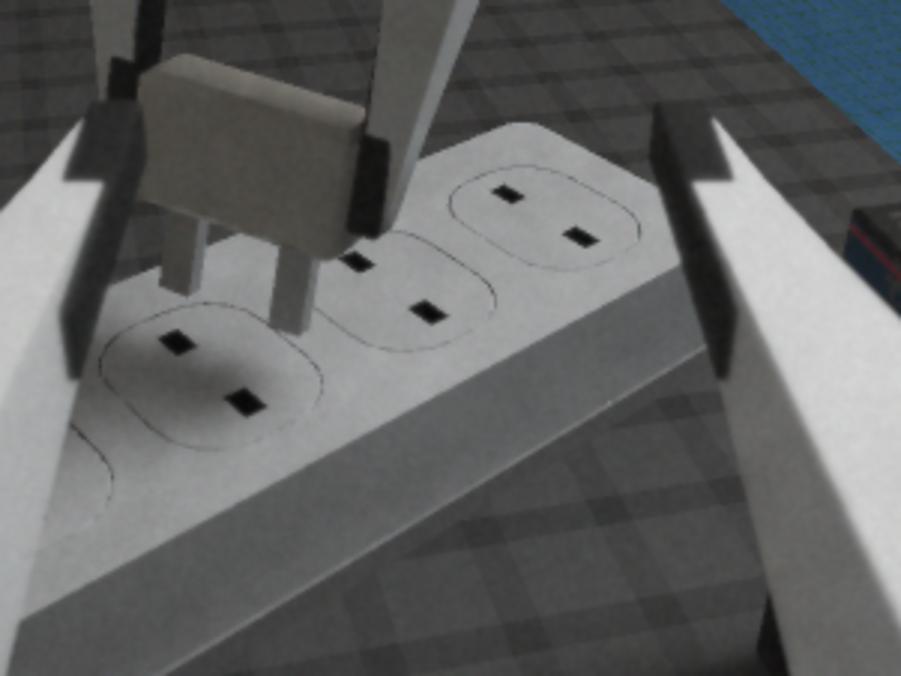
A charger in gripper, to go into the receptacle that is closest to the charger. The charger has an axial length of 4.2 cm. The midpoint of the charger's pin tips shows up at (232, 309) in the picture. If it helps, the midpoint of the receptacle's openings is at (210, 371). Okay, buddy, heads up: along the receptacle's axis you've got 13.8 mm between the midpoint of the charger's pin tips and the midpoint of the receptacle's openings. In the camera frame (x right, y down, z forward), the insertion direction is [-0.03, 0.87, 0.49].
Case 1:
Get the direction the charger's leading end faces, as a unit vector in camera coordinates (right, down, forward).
[-0.17, 0.91, 0.37]

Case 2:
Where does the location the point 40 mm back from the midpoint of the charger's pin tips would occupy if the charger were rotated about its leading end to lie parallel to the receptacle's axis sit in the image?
(225, 110)

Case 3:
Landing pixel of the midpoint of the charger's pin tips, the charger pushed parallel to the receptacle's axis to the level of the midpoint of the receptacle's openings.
(235, 370)

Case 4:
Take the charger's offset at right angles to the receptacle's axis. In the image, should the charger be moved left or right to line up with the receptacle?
Left

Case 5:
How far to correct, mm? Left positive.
4.5 mm

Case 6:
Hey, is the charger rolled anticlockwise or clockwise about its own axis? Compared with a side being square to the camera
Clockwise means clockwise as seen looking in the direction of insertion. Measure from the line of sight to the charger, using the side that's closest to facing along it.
clockwise

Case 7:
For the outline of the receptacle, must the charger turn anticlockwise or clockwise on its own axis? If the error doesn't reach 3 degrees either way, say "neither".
clockwise

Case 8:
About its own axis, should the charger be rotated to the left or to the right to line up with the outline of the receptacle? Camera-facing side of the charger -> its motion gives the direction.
left

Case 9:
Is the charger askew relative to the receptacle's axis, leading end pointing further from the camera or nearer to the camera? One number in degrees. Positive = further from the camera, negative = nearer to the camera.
-6

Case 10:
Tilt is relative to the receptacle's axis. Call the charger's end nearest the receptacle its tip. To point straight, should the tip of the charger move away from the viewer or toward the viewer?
away
